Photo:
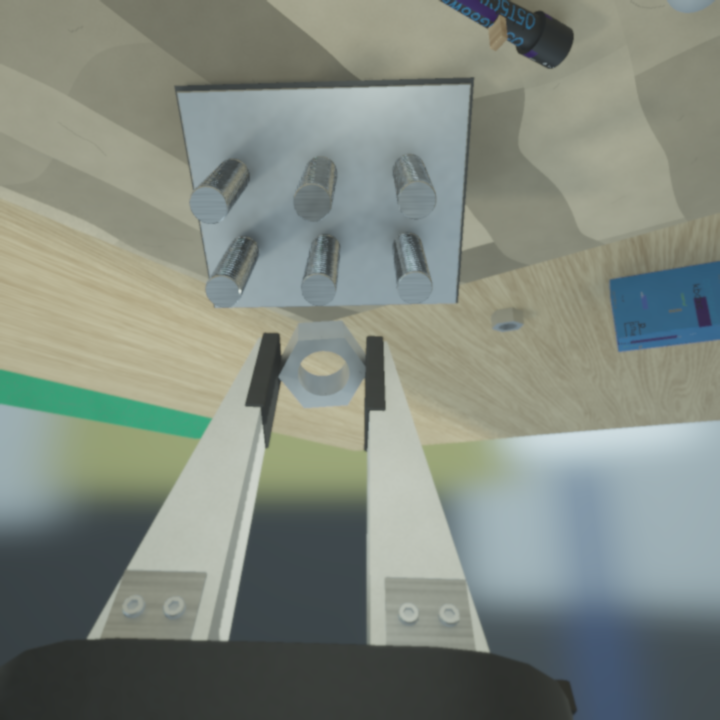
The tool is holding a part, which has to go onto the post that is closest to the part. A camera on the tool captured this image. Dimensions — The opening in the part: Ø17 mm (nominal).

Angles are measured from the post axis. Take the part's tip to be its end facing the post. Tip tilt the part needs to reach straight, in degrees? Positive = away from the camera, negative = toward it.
-3.7°
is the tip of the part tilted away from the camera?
yes
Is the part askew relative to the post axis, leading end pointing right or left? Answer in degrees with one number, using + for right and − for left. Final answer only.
-4.8
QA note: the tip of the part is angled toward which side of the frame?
Left
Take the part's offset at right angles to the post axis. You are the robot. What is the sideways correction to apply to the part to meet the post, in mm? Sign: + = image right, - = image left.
-5.3 mm
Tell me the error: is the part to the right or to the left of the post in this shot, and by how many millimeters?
To the right, 5.3 millimeters
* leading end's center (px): (322, 354)
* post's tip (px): (318, 290)
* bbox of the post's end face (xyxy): [301, 274, 335, 305]
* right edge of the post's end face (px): (335, 292)
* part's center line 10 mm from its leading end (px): (323, 368)
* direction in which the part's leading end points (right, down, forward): [-0.08, -0.48, 0.88]
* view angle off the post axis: 24.7°
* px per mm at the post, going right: 2.3
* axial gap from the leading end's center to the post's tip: 54.2 mm
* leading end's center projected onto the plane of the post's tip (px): (330, 290)
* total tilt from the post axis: 6.1°
